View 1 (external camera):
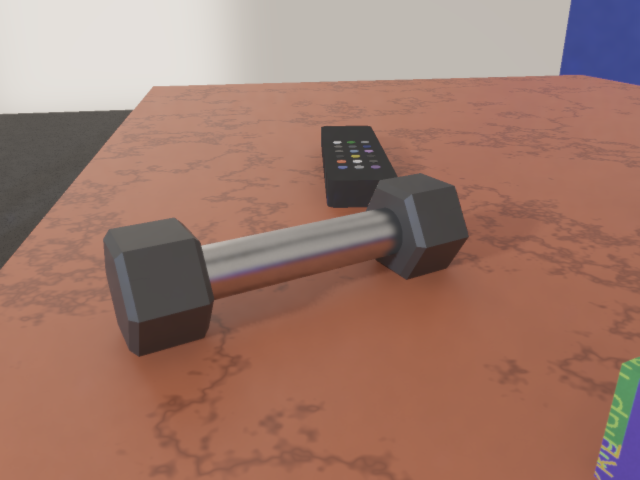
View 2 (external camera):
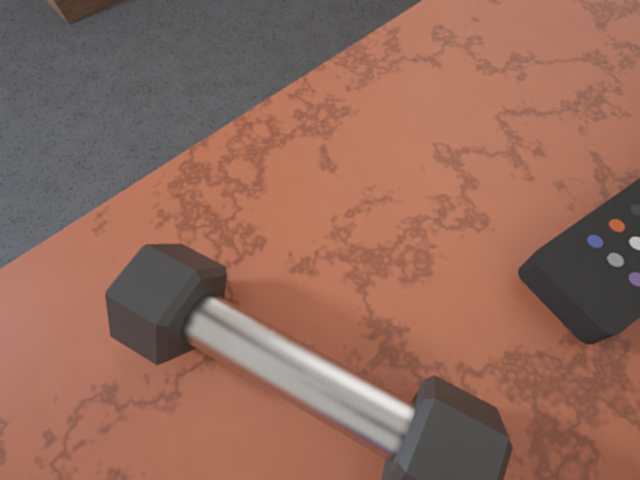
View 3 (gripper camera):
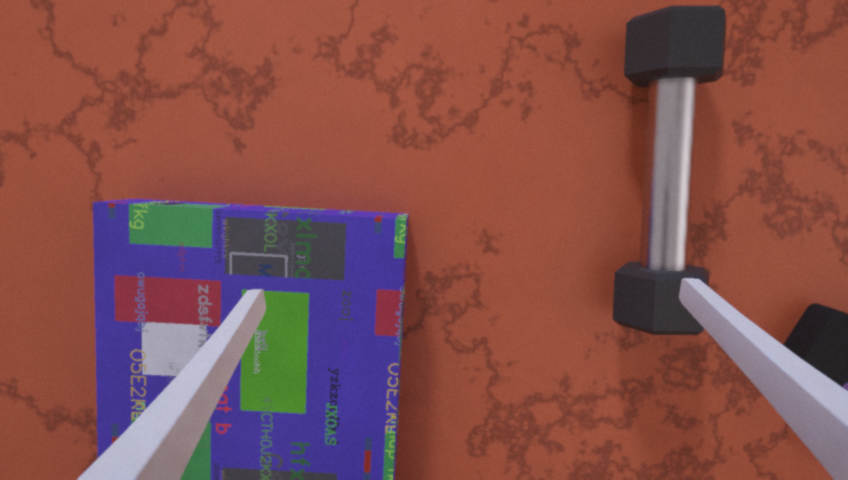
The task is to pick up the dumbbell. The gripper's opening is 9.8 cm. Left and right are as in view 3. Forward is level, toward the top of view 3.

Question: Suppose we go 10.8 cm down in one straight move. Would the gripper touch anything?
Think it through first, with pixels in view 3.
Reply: Path of the gripper's tip: (471, 293) to (451, 239)
Height above the table: 19.3 cm to 8.5 cm
Nothing is in the way.
Answer: No.
